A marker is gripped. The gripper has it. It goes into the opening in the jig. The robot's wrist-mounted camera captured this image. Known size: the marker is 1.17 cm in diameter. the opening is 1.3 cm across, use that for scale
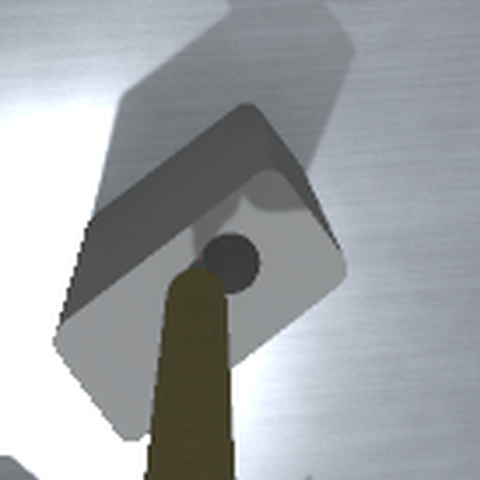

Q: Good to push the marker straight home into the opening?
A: No. Tilt the marker's back end 2° away from the viewer, pivoting on its leading end. Shift the marker 6.9 mm to the right and 1.6 mm away from the viewer. Then guide it straight in.
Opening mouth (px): (230, 263)
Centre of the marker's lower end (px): (197, 259)
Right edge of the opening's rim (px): (260, 259)
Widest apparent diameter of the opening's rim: 61 px
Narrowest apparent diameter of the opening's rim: 60 px
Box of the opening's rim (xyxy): [200, 232, 260, 294]
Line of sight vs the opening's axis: 20°
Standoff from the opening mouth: 0.2 mm
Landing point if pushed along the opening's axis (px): (197, 259)
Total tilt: 3°
